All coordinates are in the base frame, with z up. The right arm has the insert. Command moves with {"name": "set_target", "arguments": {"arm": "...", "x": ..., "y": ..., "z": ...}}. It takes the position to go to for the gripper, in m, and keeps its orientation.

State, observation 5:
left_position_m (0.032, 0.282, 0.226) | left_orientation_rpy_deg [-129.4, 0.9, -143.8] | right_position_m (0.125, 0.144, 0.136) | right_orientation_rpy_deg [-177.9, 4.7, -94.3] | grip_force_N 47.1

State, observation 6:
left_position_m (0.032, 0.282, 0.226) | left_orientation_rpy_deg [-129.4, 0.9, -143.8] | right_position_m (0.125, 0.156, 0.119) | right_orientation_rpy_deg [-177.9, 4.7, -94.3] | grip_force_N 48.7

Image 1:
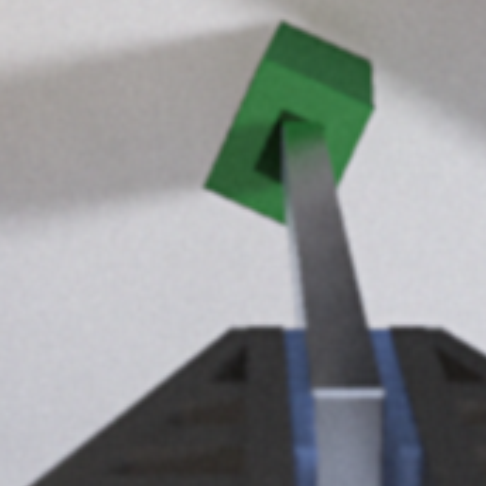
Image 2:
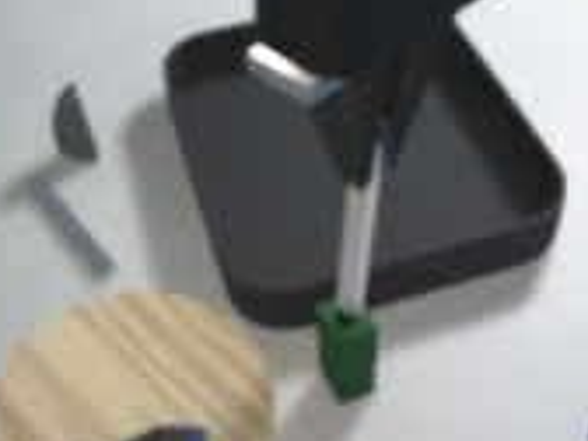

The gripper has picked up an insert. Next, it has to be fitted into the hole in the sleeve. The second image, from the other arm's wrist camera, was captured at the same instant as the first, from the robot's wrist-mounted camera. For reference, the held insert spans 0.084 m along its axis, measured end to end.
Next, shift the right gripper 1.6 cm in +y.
{"name": "set_target", "arguments": {"arm": "right", "x": 0.125, "y": 0.172, "z": 0.119}}
